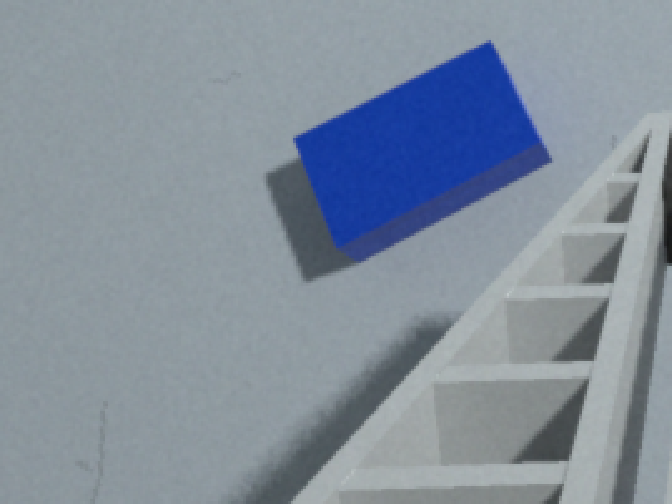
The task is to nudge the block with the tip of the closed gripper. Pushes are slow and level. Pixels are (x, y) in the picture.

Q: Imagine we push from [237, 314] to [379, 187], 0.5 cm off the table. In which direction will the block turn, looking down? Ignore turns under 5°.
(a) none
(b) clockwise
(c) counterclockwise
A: a
